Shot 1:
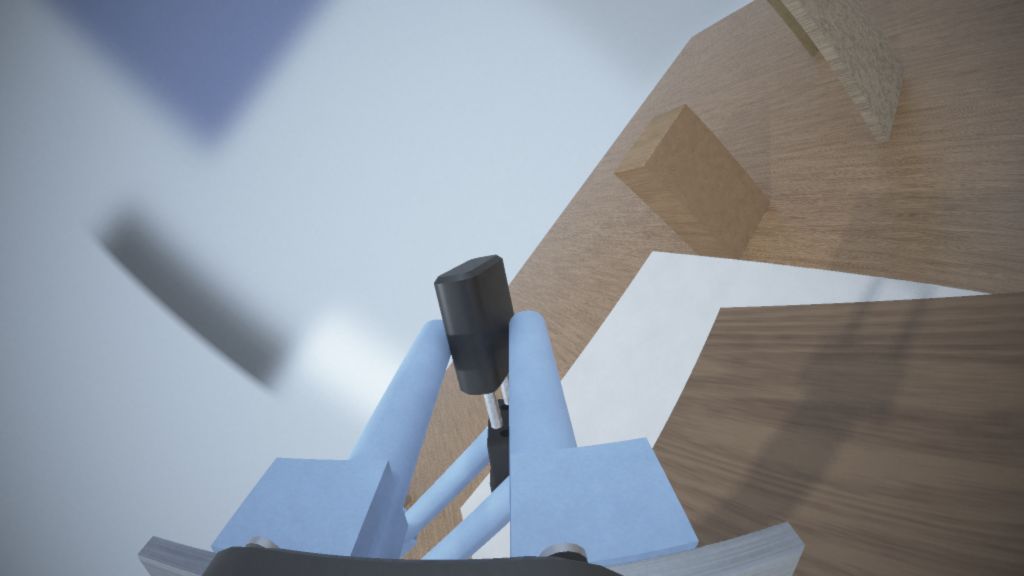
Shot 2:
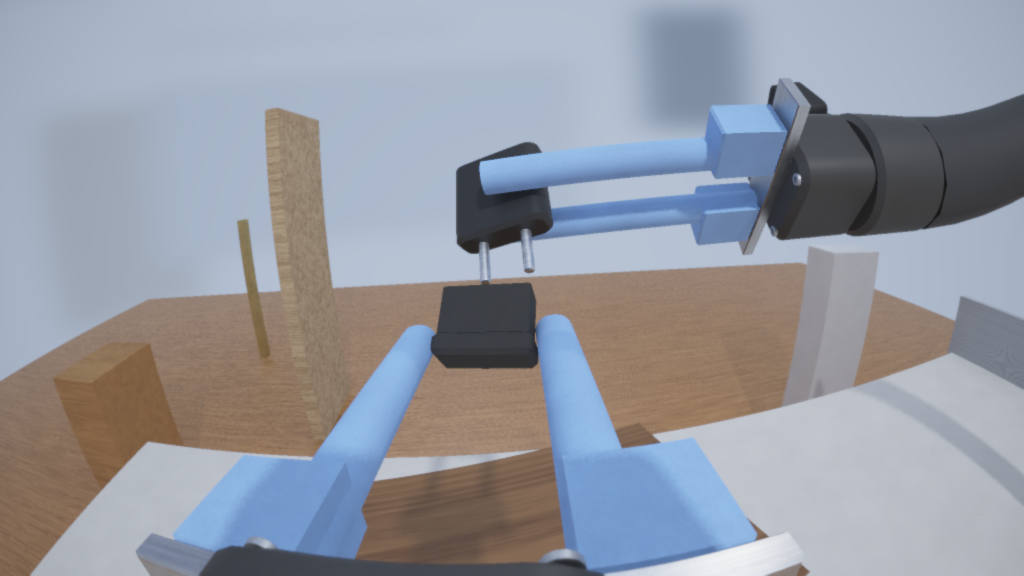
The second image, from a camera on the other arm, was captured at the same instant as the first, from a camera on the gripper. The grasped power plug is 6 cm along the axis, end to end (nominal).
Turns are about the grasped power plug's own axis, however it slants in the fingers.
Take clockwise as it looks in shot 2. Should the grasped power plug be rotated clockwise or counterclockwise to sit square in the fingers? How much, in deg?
14° clockwise

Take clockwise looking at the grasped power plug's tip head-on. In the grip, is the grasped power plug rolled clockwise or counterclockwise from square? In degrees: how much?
14° counterclockwise

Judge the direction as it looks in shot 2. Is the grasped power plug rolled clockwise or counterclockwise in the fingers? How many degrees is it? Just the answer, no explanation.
14° counterclockwise

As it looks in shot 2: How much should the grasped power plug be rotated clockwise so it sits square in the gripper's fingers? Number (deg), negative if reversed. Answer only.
14
